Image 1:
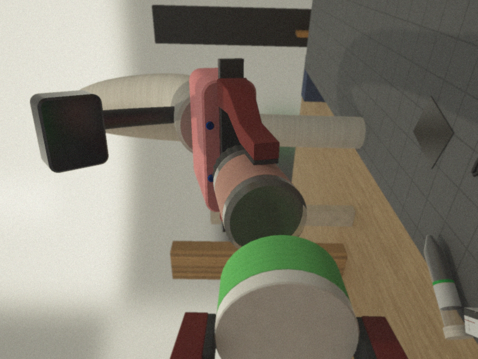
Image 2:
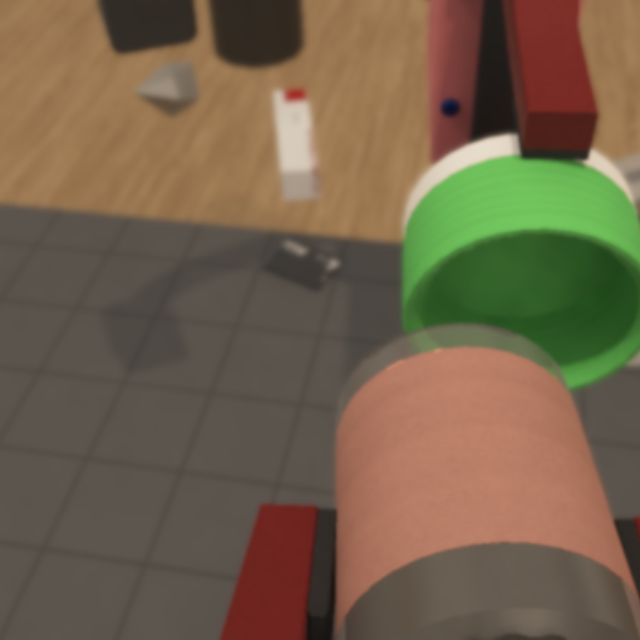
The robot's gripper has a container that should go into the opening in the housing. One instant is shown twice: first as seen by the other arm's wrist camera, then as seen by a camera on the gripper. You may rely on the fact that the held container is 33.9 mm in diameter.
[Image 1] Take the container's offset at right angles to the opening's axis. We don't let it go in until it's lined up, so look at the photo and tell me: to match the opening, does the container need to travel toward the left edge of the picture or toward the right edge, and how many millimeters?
Toward the right edge, 2.3 mm
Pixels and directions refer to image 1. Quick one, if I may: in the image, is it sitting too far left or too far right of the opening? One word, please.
left
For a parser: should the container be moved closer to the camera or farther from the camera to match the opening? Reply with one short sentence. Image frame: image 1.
It should be moved farther from the camera.
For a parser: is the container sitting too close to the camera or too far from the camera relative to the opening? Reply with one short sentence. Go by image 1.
It is too close to the camera.
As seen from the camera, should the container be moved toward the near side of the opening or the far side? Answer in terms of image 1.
far
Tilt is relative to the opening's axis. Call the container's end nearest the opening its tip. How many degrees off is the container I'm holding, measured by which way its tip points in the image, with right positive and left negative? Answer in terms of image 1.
11.3°
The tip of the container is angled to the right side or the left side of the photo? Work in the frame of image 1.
It is angled to the right side.
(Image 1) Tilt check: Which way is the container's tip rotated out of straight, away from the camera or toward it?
The tip is rotated 2.4° toward the camera.
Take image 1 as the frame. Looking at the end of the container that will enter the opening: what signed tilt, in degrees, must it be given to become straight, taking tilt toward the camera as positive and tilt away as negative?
-2.4°
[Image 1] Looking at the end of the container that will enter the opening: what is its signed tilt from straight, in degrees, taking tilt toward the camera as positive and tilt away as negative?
2.4°
